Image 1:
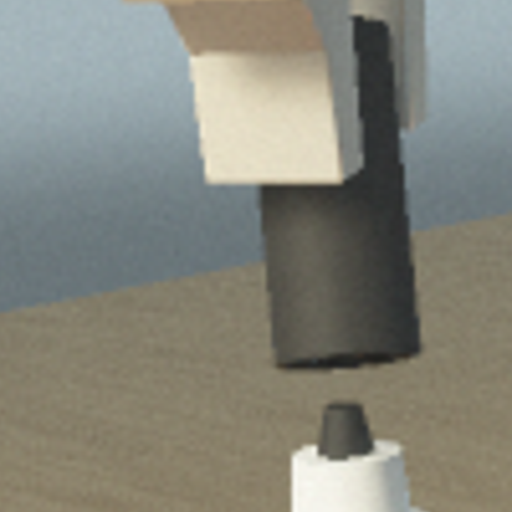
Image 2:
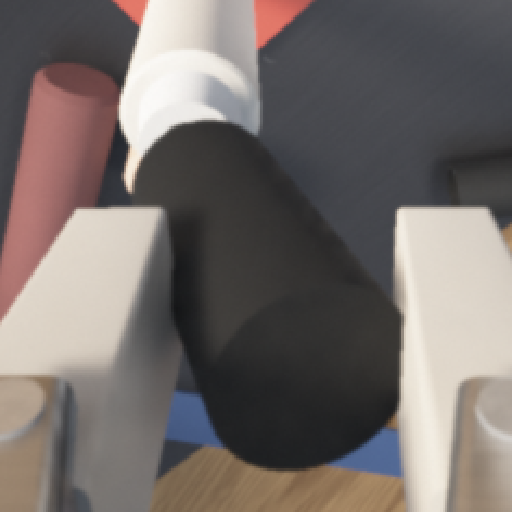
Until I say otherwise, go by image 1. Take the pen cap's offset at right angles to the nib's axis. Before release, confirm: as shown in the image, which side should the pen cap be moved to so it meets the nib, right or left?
Left
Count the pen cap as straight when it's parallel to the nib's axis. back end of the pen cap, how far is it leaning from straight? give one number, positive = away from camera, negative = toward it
+16°
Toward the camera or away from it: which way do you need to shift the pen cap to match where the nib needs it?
Toward
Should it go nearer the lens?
Yes
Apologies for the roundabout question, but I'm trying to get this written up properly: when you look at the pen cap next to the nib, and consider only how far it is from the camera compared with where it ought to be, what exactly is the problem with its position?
It's too far from the camera
